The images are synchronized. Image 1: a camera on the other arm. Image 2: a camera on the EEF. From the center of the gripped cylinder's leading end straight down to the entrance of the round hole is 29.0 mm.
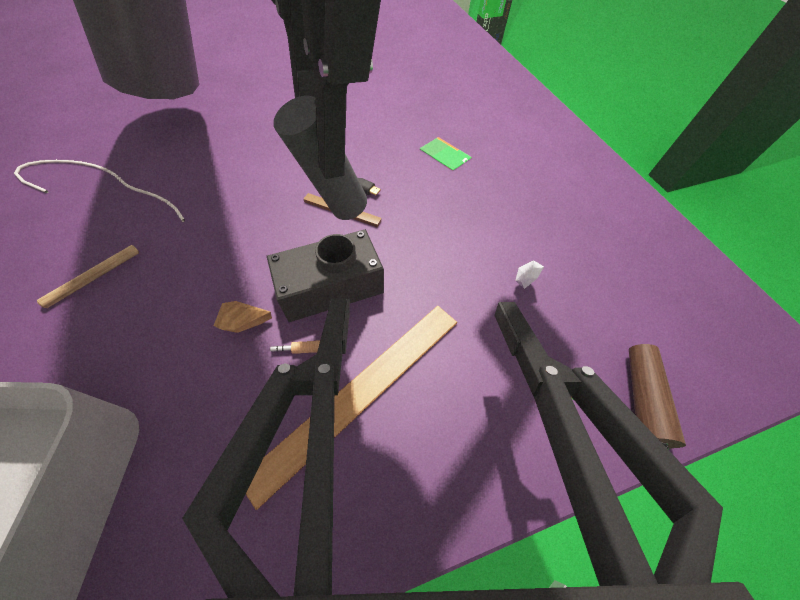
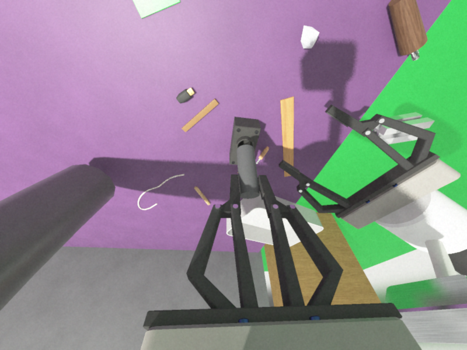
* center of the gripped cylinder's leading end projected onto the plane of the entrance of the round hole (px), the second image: (243, 138)
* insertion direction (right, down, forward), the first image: [-0.02, 0.51, 0.86]
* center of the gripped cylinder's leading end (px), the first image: (349, 204)

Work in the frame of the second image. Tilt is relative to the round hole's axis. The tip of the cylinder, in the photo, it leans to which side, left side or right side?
right

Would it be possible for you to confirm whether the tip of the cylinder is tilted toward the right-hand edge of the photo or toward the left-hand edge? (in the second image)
It is tilted toward the right-hand edge.
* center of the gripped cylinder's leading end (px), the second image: (245, 150)

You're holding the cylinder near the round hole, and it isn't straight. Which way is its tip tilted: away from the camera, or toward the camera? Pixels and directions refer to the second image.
toward

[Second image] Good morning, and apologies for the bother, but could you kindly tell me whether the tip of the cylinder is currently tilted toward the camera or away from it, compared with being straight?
Toward
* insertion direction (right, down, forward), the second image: [-0.03, -0.70, 0.72]
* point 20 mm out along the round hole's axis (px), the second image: (246, 155)
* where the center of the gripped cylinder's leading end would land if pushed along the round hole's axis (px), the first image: (353, 237)
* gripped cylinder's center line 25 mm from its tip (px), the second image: (246, 167)
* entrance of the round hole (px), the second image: (245, 146)

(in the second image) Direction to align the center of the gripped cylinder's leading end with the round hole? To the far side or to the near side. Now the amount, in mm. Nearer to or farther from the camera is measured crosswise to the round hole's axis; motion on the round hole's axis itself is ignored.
far side, 14 mm
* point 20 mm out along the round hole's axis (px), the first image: (330, 226)
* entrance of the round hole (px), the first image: (335, 248)

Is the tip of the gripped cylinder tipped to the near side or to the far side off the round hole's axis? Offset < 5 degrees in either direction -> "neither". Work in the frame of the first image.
far side

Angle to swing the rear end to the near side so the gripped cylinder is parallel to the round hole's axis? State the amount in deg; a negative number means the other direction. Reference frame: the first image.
-6
